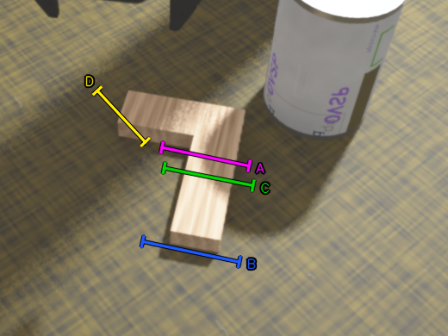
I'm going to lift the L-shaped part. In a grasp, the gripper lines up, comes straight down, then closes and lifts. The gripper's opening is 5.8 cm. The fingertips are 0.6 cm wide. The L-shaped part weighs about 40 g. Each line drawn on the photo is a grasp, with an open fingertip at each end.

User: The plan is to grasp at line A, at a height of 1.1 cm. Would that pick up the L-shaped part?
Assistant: Yes.
